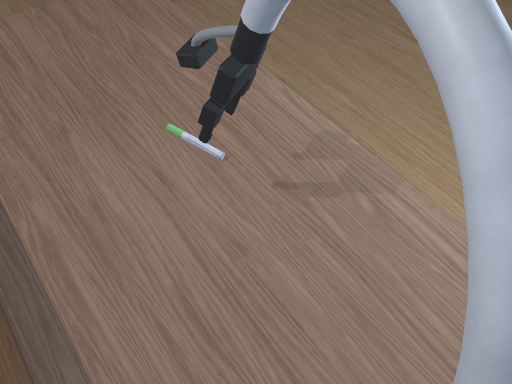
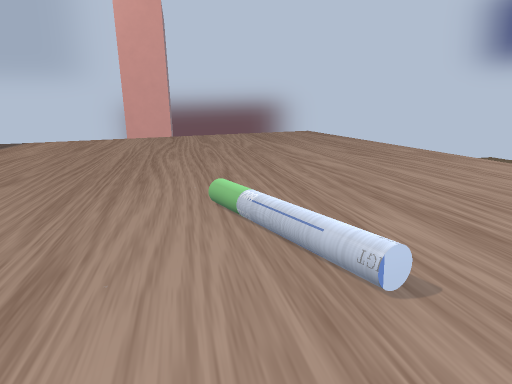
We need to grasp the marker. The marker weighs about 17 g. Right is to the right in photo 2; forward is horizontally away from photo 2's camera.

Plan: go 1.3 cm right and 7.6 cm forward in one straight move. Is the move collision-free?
Yes.
